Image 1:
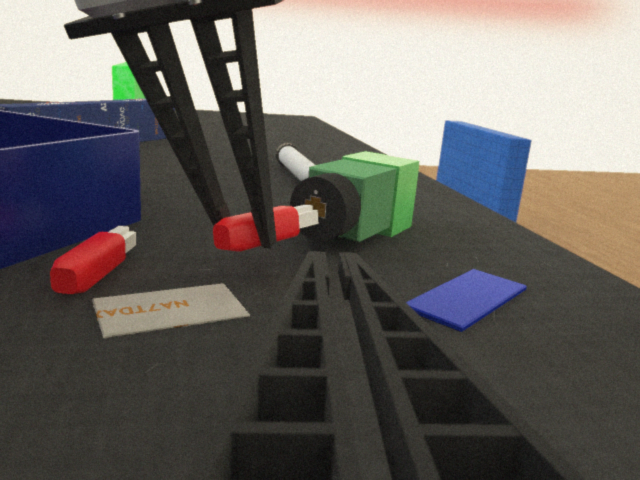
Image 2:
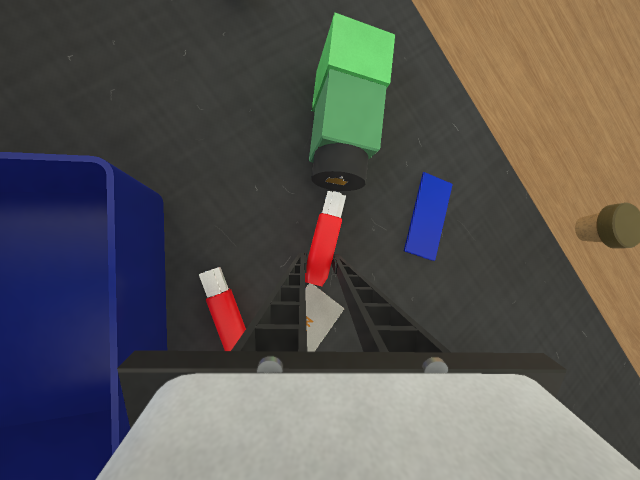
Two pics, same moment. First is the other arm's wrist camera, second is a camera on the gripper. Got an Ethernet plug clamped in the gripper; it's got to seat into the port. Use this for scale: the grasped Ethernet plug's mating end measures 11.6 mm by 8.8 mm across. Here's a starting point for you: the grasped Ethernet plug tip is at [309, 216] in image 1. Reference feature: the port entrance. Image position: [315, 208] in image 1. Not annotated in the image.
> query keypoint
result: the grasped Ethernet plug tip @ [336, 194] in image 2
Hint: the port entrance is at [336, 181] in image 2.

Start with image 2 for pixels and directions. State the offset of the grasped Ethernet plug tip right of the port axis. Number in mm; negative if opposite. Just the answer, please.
0.8
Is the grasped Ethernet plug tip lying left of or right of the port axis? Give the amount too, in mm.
0.8 mm right
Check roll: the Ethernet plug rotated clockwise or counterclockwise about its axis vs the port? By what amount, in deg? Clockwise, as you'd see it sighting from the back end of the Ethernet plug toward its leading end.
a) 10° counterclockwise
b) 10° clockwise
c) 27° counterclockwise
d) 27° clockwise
a
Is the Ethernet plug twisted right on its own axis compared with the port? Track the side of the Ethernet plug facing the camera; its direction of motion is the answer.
no
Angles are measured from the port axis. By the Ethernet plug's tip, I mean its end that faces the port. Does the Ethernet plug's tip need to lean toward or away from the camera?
It needs to lean toward the camera.
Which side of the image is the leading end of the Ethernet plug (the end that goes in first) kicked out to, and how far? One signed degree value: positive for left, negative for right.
-8°
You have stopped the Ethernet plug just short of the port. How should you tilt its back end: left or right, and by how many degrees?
Right, 8°
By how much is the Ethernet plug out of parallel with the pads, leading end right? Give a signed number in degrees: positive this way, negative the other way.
13
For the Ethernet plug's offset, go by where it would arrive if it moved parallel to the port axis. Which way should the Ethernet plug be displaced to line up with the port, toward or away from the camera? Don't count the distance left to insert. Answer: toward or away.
toward
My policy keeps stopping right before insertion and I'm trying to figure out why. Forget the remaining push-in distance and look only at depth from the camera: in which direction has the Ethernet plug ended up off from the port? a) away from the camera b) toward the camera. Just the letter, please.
a
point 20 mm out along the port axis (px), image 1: [292, 216]
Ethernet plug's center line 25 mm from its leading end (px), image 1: [274, 224]
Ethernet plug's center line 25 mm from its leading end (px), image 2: [326, 233]
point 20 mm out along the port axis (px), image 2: [332, 213]
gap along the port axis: 7.4 mm
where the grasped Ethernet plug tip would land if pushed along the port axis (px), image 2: [337, 183]
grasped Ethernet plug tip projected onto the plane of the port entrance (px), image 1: [317, 213]
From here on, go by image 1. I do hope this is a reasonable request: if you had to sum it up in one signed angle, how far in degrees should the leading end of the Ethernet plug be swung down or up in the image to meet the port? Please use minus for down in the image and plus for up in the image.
+4°
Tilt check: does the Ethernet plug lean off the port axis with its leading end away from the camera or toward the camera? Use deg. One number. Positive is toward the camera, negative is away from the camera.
7
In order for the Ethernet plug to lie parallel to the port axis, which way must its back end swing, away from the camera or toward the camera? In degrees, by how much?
7° toward
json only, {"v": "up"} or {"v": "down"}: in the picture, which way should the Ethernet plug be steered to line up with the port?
{"v": "up"}
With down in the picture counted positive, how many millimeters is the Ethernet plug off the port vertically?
2.6 mm
